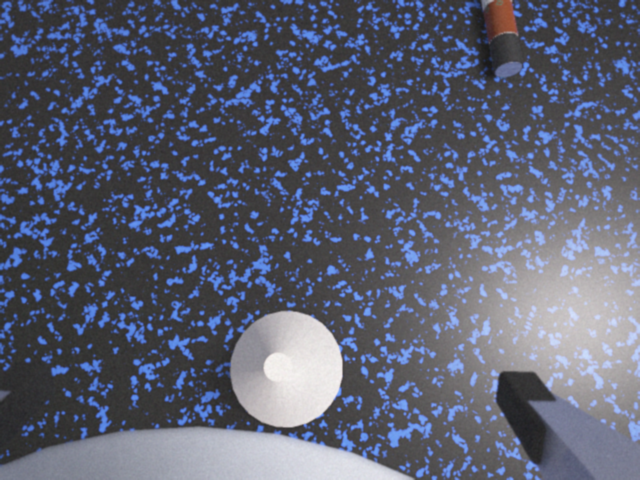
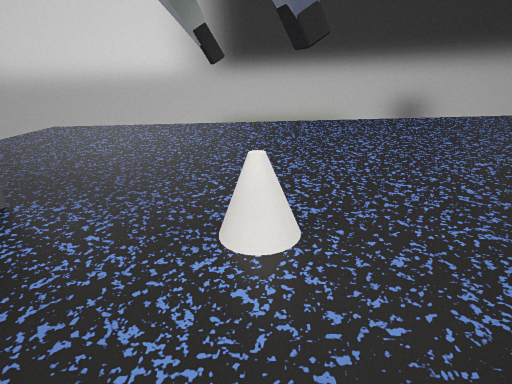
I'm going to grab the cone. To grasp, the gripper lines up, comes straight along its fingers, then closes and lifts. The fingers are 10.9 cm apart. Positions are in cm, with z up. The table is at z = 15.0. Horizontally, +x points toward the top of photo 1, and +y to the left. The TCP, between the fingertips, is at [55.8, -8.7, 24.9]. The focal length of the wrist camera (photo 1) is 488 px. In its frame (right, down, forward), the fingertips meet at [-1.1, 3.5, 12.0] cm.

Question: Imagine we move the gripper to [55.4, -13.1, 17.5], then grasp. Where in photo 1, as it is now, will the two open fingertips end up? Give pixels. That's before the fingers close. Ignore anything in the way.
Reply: [263, 385] and [541, 391]

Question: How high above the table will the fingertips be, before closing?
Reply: 2.5 cm

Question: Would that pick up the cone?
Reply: No
